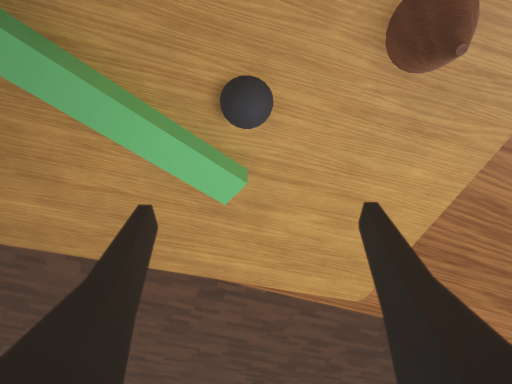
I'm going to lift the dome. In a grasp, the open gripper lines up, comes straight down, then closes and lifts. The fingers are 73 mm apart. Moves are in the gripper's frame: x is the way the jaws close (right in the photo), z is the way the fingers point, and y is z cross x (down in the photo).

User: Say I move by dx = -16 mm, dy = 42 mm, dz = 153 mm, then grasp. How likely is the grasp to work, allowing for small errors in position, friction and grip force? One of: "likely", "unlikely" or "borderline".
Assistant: borderline
